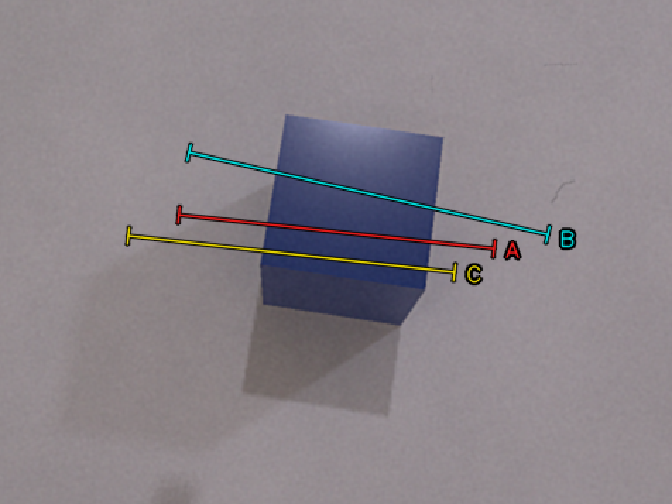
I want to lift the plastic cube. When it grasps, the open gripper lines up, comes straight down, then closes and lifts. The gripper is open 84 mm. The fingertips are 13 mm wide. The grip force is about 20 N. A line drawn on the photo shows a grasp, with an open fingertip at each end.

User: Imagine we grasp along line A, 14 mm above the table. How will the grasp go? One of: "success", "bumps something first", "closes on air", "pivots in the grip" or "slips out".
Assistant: success
